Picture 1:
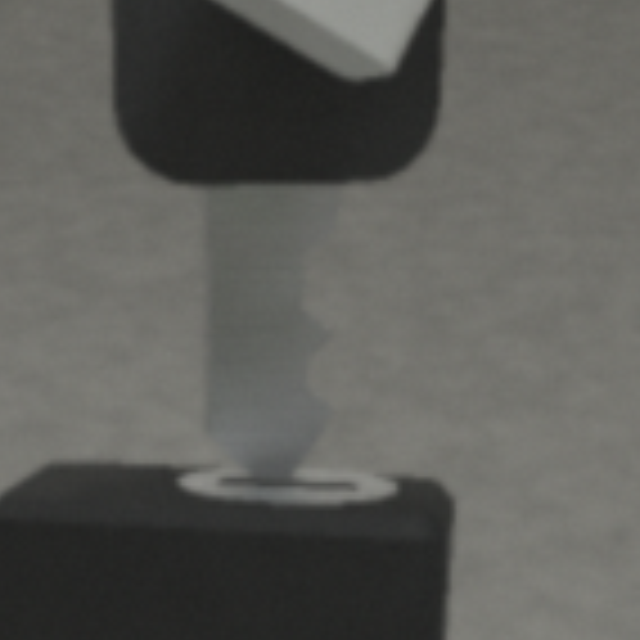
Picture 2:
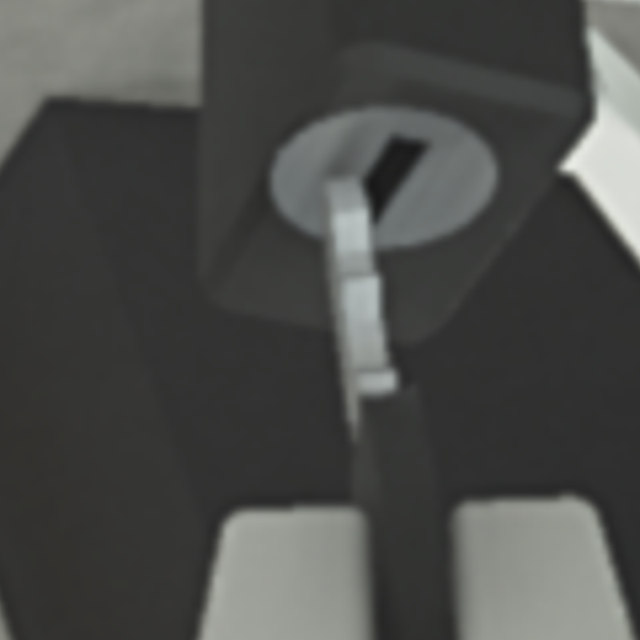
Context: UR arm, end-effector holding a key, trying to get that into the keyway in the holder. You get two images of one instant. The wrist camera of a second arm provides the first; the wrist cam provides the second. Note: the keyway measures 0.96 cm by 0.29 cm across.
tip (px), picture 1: [269, 473]
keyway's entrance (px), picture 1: [288, 484]
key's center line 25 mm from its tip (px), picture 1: [277, 92]
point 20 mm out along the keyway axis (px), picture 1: [299, 177]
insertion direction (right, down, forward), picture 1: [-0.02, 0.95, 0.30]
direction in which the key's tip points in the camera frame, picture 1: [0.00, 0.92, 0.40]
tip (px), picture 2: [339, 189]
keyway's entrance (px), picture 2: [383, 180]
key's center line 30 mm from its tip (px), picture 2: [403, 598]
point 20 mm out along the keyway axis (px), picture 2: [397, 439]
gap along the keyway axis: 0.3 mm
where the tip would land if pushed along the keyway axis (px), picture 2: [339, 186]
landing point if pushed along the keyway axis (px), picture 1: [269, 477]

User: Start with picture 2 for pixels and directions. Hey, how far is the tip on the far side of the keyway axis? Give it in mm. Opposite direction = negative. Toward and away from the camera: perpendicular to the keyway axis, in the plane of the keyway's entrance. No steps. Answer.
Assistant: +0.4

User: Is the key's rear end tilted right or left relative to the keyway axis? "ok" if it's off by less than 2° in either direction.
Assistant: right

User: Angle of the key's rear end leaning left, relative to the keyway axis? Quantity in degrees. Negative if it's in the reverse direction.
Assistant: -6

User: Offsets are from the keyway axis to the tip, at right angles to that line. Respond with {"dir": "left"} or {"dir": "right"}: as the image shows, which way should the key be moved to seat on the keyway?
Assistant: {"dir": "right"}

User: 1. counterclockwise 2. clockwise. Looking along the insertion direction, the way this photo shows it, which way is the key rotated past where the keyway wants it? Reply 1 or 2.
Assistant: 1

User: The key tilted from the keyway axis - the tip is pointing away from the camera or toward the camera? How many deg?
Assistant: toward, 3°

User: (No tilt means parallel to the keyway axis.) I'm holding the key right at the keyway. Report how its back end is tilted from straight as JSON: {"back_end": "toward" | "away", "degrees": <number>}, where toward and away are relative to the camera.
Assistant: {"back_end": "away", "degrees": 3}

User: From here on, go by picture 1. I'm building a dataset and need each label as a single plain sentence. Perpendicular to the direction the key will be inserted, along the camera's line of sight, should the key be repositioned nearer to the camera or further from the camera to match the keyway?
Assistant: It should be repositioned nearer to the camera.

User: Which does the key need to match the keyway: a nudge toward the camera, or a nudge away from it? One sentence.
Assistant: It needs a nudge toward the camera.

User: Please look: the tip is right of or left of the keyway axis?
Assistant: left

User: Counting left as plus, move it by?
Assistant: -1.3 mm
